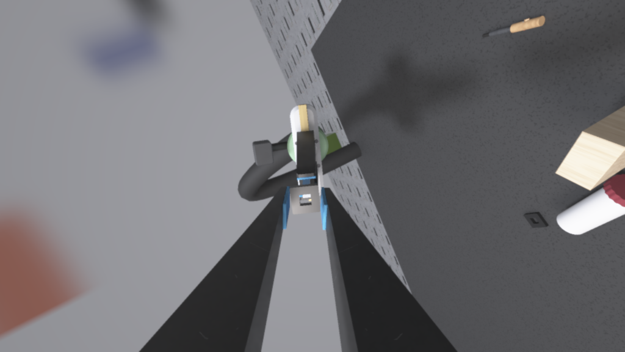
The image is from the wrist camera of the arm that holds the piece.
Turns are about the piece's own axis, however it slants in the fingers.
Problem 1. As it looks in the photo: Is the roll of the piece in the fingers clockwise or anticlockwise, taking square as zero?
anticlockwise

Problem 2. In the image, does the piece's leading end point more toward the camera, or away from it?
away

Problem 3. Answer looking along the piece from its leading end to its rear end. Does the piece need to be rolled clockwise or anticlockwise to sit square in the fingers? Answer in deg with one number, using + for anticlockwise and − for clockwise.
7
